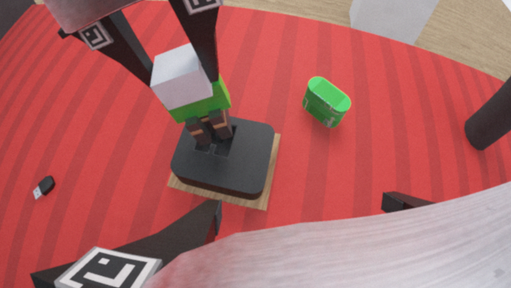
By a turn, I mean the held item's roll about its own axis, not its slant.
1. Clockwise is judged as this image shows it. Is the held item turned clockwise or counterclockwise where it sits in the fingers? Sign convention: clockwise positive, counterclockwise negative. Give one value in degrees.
-7.9
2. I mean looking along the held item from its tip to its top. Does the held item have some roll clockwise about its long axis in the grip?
yes
